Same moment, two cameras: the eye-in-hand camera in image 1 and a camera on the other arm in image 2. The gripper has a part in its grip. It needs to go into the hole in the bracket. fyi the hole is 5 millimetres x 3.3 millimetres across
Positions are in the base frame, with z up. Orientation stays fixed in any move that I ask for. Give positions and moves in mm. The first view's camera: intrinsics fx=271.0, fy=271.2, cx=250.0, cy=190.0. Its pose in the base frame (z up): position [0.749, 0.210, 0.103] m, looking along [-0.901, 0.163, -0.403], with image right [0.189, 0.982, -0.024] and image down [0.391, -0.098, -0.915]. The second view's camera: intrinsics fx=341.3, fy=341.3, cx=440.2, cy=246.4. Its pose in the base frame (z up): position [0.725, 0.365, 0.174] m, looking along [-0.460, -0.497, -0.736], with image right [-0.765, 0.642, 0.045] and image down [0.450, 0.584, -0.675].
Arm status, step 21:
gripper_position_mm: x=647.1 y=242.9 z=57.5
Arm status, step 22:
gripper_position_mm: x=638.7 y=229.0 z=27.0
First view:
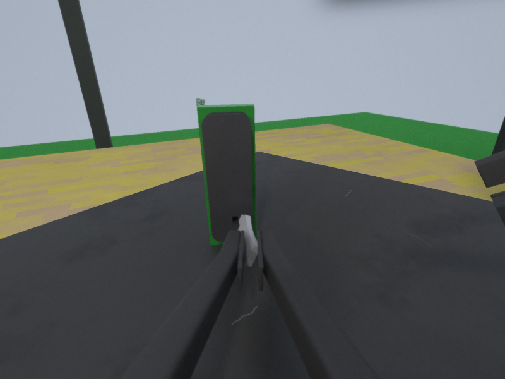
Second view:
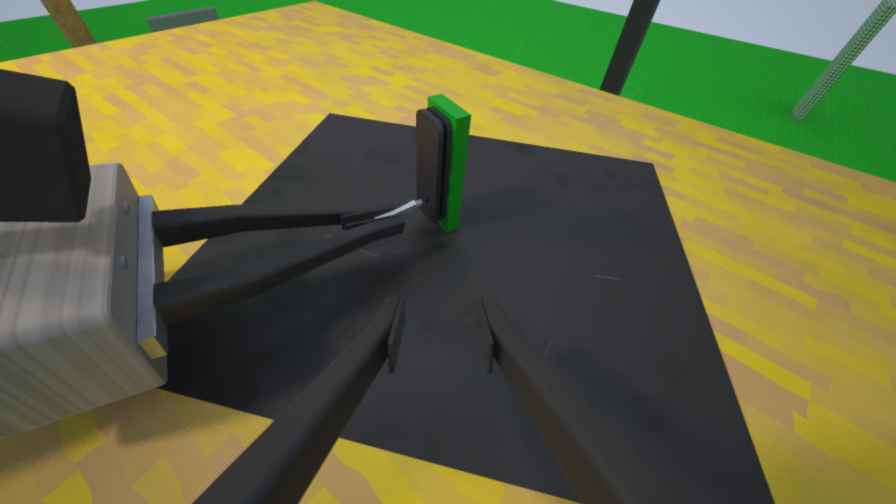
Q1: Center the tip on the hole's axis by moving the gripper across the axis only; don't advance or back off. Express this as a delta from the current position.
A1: x=-0.6 y=-4.1 z=-5.3
